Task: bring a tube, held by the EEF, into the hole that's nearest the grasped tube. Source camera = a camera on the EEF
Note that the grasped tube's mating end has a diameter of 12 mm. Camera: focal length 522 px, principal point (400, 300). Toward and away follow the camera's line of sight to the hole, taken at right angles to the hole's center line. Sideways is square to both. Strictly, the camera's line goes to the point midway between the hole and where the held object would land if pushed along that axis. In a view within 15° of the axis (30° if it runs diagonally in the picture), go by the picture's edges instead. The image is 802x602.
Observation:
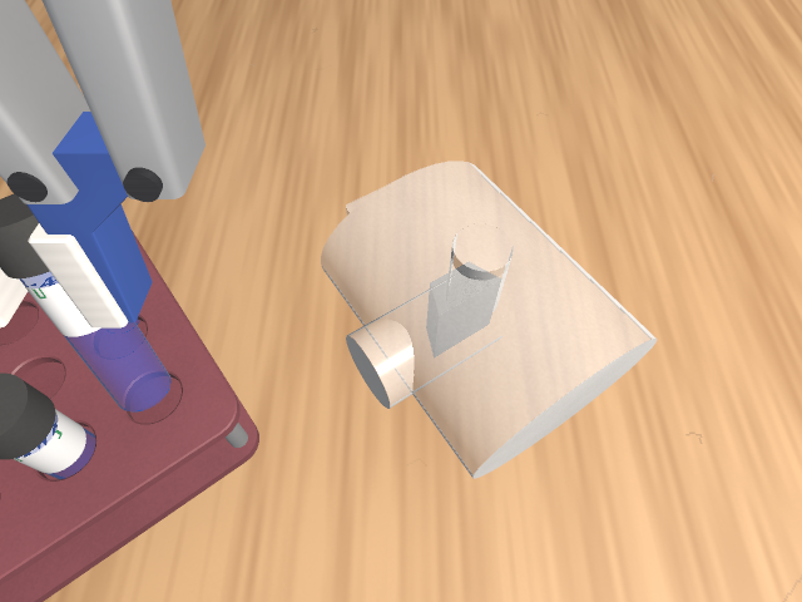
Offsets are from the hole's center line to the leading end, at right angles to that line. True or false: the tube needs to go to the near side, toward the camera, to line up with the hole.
False

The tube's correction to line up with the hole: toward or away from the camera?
Away

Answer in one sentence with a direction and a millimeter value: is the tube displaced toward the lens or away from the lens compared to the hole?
It is displaced 5.2 mm toward the lens.

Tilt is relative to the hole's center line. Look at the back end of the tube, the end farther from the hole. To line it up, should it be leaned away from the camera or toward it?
Toward it

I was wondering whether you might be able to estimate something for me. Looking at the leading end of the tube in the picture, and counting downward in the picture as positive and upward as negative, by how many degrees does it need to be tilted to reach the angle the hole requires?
-8°

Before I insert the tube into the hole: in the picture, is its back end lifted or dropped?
Lifted

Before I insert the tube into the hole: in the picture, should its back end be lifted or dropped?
Dropped
